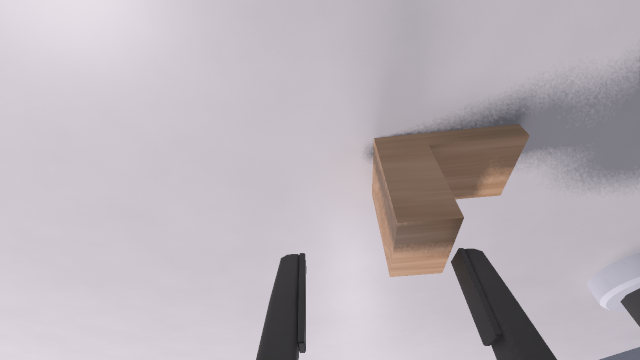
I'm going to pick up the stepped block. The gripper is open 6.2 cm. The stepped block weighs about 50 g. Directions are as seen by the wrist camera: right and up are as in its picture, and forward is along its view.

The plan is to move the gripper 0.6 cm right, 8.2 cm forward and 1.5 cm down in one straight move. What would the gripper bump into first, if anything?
The stepped block

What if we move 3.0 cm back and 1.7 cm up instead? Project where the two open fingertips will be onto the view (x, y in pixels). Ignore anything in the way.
(301, 229) and (496, 224)

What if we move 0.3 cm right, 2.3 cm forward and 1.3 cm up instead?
(314, 220) and (438, 216)

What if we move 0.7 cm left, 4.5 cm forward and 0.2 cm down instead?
(298, 241) and (406, 238)

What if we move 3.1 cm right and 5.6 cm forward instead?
(360, 234) and (461, 231)
